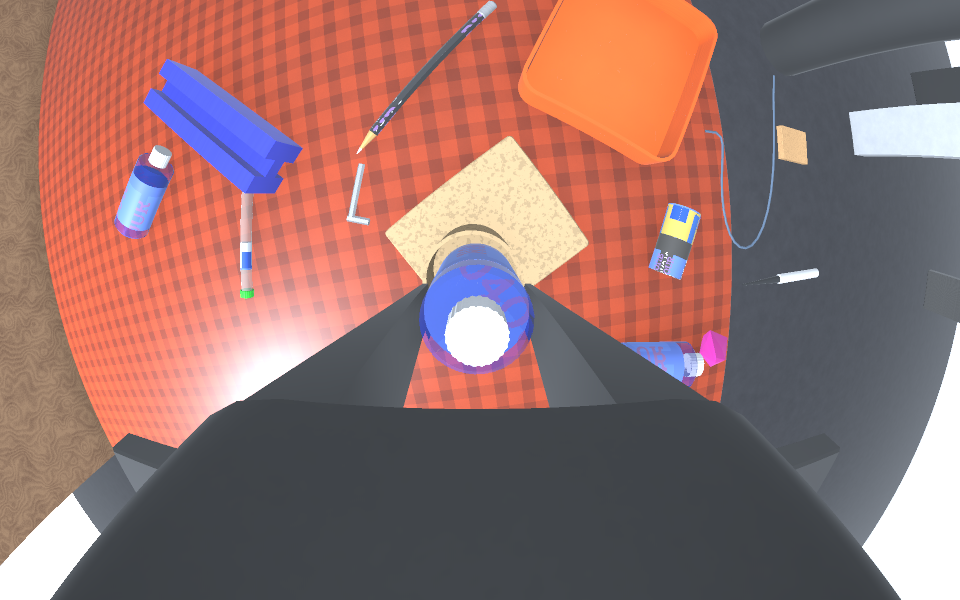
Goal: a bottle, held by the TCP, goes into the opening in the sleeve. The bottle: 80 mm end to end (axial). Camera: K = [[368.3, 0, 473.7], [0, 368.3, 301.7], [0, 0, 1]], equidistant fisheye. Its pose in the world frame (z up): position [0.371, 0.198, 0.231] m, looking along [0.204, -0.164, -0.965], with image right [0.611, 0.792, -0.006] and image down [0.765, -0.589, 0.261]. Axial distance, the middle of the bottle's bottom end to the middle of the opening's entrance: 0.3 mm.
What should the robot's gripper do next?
It's lined up and straight, so push it straight in.
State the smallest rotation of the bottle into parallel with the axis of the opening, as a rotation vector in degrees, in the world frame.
[0, 0, 0]
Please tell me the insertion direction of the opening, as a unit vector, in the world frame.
[0.00, 0.00, -1.00]
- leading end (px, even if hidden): (475, 280)
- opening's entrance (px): (471, 280)
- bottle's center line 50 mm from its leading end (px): (476, 308)
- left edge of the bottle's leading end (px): (442, 280)
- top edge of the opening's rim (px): (471, 234)
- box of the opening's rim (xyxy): [426, 234, 517, 323]
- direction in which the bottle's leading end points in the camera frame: [0.00, -0.26, 0.97]
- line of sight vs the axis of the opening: 12 degrees
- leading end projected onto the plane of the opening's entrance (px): (475, 280)
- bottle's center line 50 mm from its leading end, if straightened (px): (475, 308)
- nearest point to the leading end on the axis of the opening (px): (471, 280)
